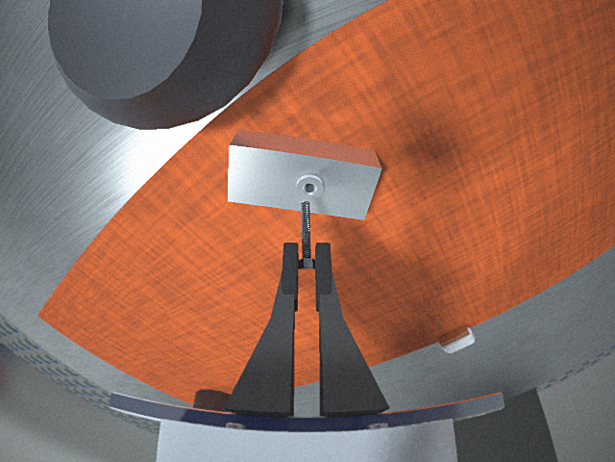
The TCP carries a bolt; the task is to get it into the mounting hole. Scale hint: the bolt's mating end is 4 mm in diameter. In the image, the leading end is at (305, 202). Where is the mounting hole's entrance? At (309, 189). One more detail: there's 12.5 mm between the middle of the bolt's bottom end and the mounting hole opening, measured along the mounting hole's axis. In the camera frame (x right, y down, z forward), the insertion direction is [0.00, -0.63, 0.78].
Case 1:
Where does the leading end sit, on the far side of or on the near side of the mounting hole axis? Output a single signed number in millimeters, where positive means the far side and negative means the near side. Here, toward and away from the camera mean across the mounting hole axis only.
-1

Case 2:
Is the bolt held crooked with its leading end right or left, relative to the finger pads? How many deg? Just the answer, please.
1.4° left

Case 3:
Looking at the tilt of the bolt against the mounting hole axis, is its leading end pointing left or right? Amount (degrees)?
1.2° left
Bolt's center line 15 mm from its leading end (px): (306, 236)

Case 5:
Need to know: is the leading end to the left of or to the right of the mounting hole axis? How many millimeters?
2 mm left

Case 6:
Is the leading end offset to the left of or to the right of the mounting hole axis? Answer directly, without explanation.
Left

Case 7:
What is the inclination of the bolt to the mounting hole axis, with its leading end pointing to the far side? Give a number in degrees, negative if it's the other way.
-32.5
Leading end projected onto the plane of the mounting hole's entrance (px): (305, 187)
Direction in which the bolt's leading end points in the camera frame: [-0.02, -0.95, 0.32]
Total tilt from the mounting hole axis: 32.5°
